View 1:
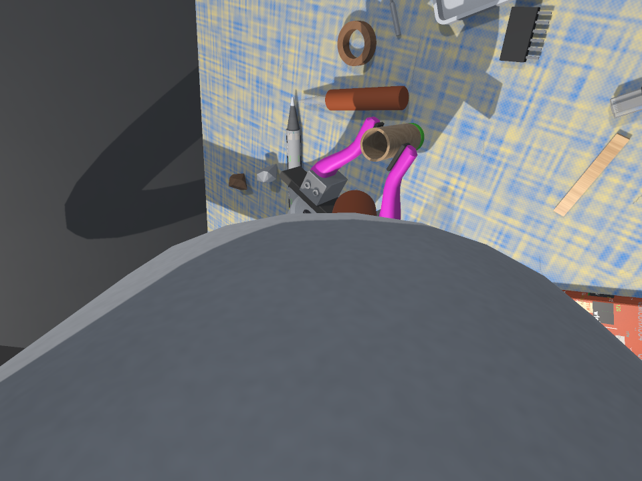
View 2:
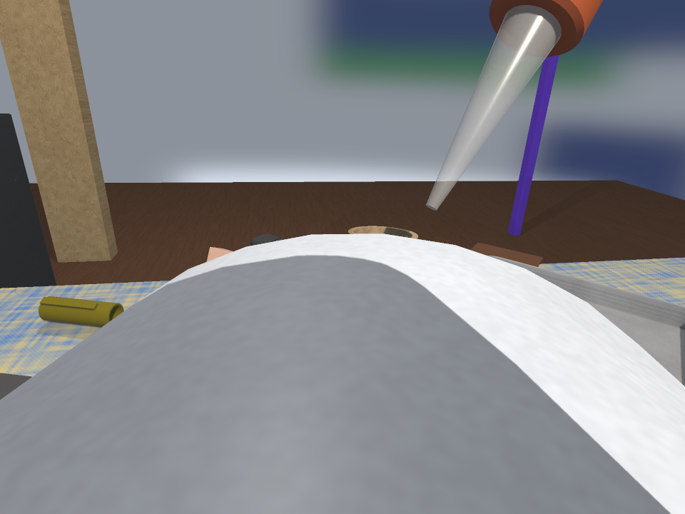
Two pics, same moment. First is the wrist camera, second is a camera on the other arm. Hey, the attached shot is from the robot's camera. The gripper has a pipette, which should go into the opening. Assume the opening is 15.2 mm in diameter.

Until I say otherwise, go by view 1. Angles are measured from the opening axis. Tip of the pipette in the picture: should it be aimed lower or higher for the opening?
lower
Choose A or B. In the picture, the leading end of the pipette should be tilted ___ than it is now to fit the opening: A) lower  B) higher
A
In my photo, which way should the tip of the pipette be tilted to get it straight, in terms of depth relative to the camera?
Toward the camera
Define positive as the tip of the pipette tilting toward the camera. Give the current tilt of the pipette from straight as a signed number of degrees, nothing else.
-29
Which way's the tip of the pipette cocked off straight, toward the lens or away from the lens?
Away
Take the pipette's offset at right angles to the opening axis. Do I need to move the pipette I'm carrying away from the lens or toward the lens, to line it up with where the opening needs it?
I need to move it toward the lens.
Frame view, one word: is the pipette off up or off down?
down
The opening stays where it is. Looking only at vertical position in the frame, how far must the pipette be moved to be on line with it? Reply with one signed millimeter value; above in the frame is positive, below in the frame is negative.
+21.2 mm
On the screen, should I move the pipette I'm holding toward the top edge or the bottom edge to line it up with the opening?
top
